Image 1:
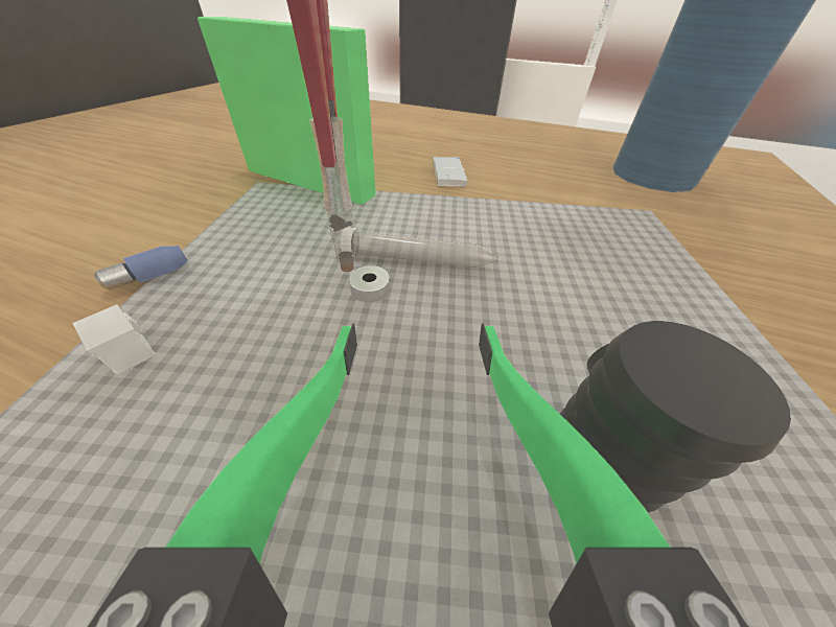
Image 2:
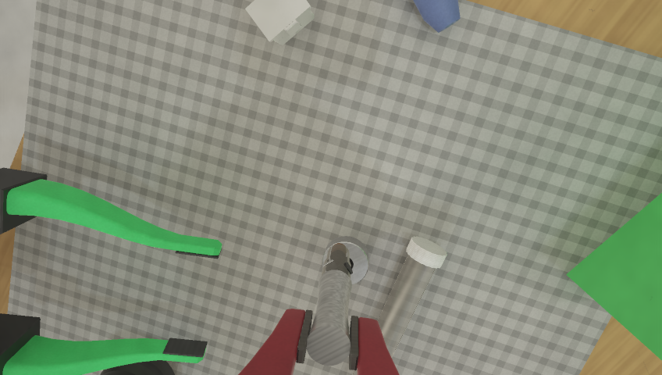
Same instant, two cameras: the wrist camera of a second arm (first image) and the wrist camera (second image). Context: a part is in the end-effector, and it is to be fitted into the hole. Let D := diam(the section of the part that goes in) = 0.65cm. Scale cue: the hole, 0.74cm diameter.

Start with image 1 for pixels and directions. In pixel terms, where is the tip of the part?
[347, 268]
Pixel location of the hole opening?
[369, 277]
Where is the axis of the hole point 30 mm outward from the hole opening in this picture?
[364, 226]
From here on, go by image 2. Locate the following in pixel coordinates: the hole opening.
[345, 264]
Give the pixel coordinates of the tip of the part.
[339, 249]
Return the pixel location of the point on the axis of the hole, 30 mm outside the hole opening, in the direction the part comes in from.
[338, 297]
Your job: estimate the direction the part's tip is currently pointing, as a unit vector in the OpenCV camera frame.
[0.06, -0.22, 0.97]
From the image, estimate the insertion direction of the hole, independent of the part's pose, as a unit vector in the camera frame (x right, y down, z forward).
[0.12, -0.22, 0.97]
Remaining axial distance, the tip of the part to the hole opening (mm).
9 mm
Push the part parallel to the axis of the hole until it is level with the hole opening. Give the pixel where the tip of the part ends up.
[340, 242]
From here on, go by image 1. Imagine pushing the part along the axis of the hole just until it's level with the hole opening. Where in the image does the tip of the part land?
[349, 281]
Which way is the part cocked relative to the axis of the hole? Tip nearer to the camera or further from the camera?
nearer
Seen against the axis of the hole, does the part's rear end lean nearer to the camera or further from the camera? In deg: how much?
3 degrees further
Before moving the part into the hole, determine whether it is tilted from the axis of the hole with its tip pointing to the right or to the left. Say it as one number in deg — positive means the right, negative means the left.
0
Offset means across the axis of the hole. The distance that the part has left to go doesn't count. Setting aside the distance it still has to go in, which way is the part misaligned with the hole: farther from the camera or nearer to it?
Nearer
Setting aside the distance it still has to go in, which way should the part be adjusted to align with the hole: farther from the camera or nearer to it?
Farther
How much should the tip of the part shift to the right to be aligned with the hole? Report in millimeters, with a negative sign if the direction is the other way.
10
